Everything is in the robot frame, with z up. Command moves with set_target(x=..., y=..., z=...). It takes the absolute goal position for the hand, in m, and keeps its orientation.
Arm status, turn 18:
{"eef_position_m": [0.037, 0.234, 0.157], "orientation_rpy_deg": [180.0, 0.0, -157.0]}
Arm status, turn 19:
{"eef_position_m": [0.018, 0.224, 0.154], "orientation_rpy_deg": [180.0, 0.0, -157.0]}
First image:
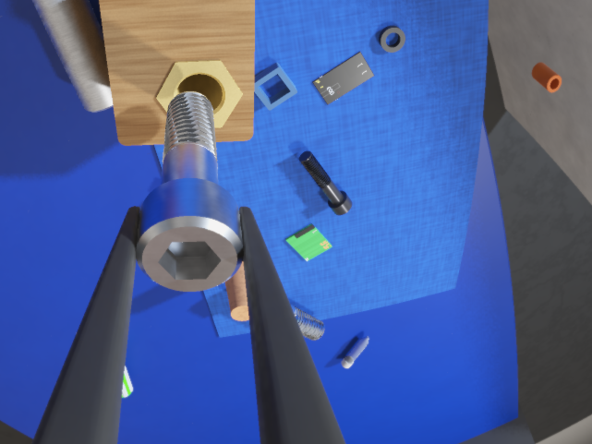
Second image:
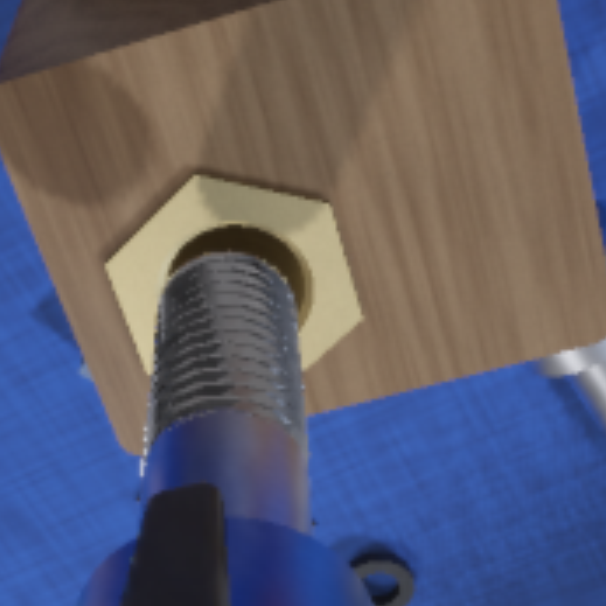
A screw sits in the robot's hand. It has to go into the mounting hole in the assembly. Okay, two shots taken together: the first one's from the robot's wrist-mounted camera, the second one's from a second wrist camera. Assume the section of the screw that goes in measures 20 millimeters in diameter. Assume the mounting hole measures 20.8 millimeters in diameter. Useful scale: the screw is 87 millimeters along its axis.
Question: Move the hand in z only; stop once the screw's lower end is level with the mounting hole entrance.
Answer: set_target(x=0.018, y=0.224, z=0.141)

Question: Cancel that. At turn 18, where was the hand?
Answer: [0.037, 0.234, 0.157]

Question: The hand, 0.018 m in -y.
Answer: set_target(x=0.018, y=0.206, z=0.154)
